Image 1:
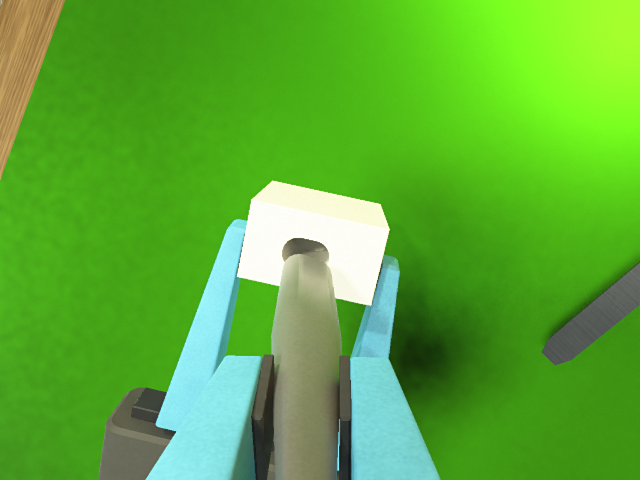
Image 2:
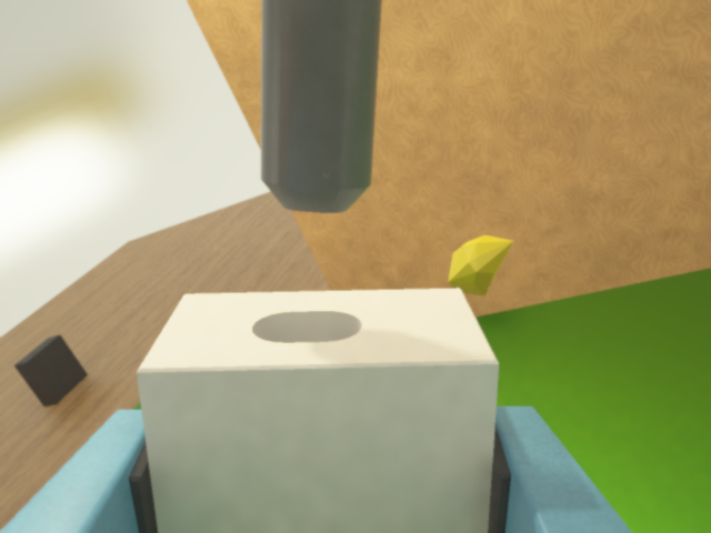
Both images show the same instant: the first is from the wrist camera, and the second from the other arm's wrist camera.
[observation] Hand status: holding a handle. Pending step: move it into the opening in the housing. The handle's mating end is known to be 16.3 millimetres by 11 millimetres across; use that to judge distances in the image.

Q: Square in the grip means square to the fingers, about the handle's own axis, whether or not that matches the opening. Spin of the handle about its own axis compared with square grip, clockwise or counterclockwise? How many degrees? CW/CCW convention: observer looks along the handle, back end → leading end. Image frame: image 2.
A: 21 degrees clockwise
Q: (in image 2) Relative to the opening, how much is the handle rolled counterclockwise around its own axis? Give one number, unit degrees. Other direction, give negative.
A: -9
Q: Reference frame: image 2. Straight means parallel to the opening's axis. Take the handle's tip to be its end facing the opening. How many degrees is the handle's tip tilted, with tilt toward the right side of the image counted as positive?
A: -4°
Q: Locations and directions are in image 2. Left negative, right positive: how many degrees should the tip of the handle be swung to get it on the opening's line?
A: 4°
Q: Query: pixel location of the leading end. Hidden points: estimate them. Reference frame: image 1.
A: (307, 270)
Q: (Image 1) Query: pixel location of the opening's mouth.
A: (305, 255)
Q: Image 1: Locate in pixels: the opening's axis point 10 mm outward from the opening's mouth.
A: (303, 262)
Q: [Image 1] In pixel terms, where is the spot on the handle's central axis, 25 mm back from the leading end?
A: (307, 292)
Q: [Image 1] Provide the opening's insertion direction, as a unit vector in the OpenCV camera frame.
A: [0.05, -0.21, 0.98]
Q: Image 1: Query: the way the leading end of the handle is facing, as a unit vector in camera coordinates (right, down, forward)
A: [-0.02, -0.21, 0.98]
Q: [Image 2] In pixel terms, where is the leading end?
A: (315, 207)
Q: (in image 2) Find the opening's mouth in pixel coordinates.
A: (307, 326)
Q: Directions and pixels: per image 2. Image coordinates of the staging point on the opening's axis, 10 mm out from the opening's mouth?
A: (304, 266)
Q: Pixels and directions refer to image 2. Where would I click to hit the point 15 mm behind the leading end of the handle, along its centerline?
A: (318, 103)
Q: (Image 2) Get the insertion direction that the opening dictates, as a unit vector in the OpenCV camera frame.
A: [0.01, 0.95, 0.32]
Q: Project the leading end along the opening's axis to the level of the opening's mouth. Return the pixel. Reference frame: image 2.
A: (319, 325)
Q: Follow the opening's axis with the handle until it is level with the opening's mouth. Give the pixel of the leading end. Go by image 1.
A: (310, 256)
